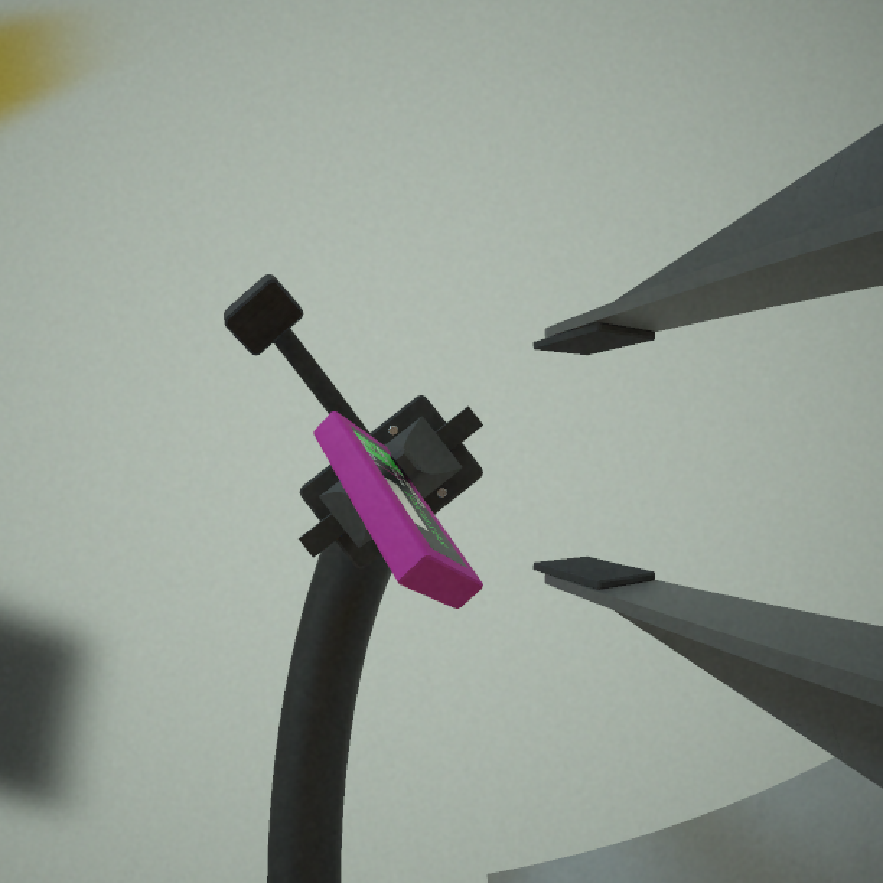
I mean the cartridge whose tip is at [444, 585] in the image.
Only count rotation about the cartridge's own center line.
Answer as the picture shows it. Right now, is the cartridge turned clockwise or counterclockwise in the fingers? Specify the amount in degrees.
Counterclockwise, 13°
